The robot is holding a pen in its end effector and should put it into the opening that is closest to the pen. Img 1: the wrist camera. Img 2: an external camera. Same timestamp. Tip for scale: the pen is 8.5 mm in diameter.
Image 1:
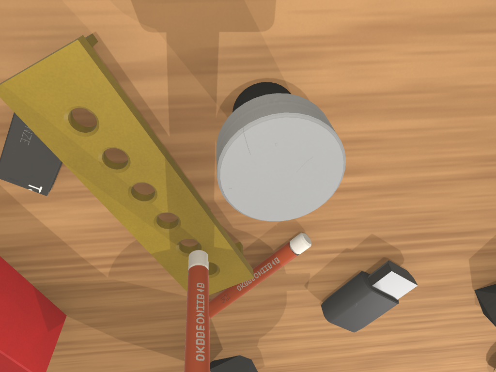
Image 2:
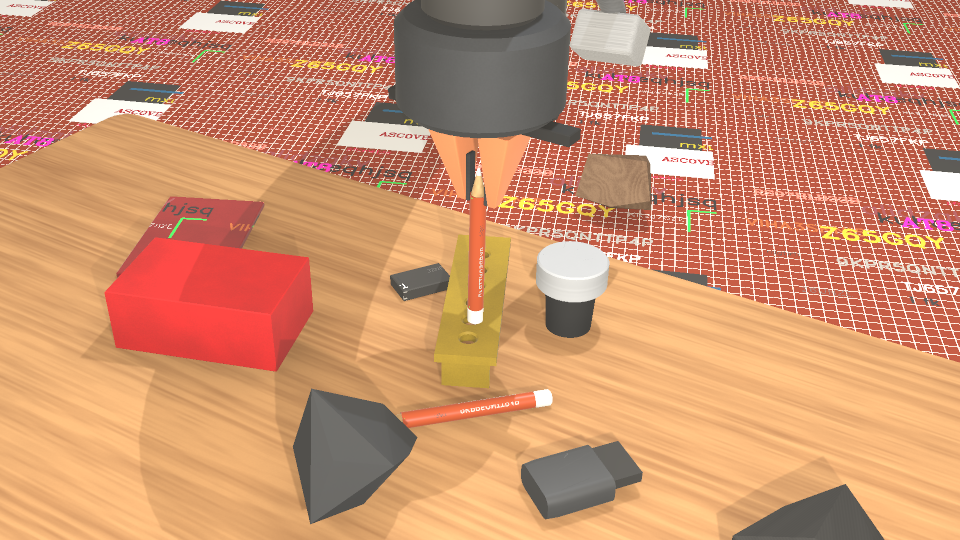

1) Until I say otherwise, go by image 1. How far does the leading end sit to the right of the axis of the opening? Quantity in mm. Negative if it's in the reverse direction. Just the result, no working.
+4.3

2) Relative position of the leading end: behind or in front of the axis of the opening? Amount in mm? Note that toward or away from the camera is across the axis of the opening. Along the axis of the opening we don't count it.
Behind, 2.1 mm
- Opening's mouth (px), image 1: (188, 247)
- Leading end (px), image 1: (198, 255)
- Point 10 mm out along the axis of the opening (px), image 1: (187, 265)
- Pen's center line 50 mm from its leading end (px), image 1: (197, 369)
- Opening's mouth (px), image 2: (471, 319)
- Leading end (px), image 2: (475, 320)
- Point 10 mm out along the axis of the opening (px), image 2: (471, 304)
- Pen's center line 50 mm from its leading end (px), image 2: (477, 242)
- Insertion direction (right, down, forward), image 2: [-0.02, 0.84, 0.54]
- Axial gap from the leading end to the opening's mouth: 2.1 mm
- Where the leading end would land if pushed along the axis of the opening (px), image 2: (475, 323)
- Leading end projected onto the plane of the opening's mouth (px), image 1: (198, 251)

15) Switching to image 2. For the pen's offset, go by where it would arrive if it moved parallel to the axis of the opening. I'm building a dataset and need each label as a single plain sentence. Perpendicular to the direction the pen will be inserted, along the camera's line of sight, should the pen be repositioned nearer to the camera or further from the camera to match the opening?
It should be repositioned further from the camera.

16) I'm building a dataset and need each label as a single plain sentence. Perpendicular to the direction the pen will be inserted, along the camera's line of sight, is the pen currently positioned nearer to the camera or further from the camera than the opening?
It is positioned nearer to the camera.
